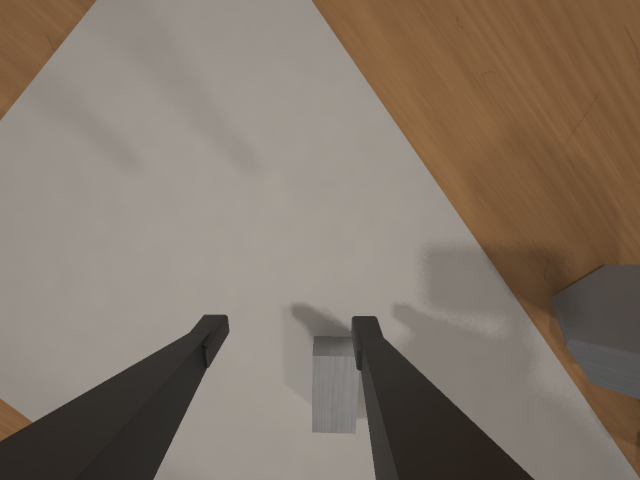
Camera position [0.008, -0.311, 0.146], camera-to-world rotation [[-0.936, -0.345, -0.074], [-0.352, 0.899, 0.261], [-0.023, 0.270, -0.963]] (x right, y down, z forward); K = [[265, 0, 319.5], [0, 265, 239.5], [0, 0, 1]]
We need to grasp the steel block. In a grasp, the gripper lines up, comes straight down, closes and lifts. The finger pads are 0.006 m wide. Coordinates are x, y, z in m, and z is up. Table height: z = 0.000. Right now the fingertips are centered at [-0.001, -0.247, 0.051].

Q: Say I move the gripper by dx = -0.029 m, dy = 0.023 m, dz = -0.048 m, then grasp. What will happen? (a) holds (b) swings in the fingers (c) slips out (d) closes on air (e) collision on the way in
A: d
